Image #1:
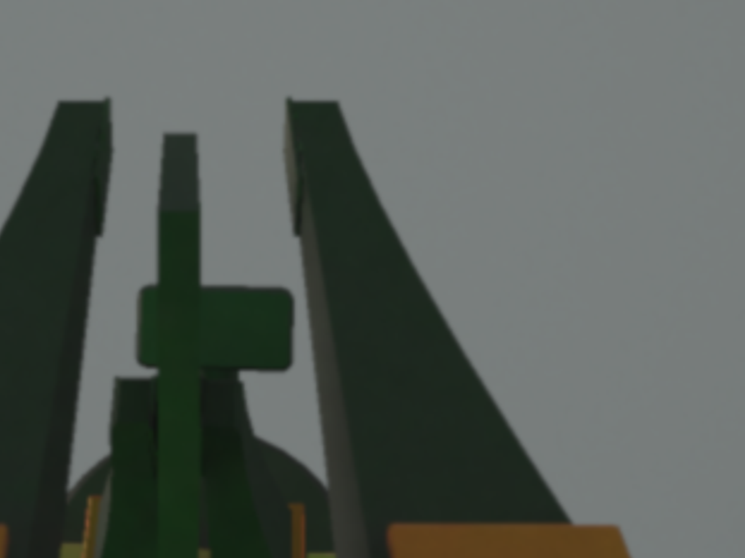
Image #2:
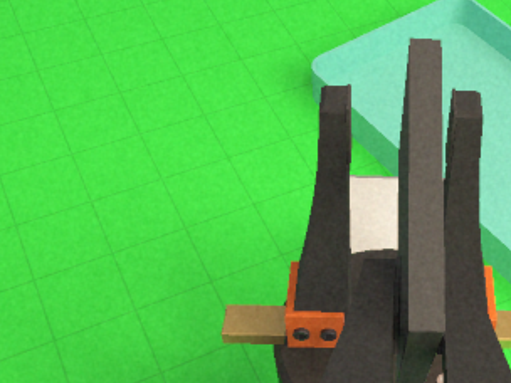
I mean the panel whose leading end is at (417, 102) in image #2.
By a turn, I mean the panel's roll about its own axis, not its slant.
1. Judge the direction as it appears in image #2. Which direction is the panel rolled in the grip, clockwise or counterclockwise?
clockwise

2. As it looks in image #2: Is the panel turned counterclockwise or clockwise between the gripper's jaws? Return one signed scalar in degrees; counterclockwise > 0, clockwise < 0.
-4

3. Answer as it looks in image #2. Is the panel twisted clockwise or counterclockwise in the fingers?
clockwise
